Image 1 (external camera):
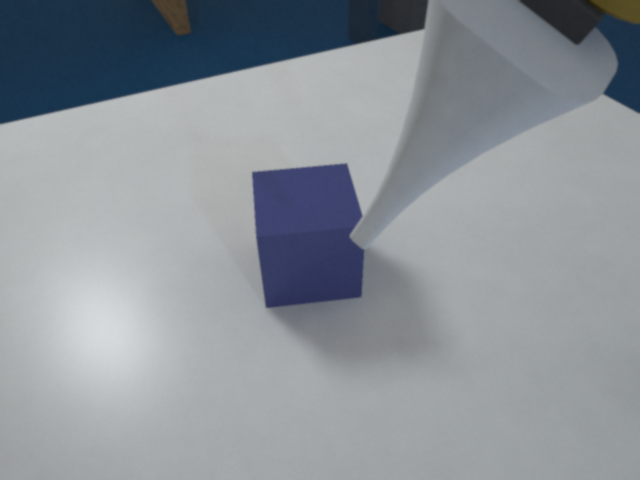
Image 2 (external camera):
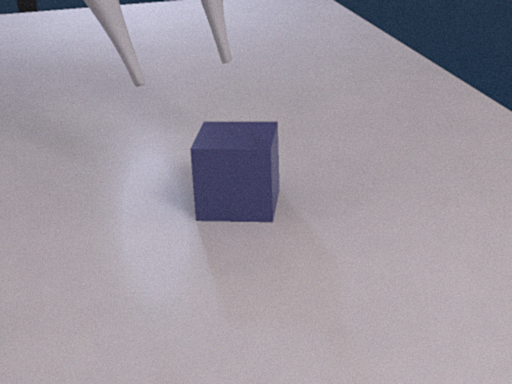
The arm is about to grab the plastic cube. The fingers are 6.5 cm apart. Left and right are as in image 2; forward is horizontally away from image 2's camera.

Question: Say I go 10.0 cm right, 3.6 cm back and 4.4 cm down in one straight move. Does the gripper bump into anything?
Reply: Yes.
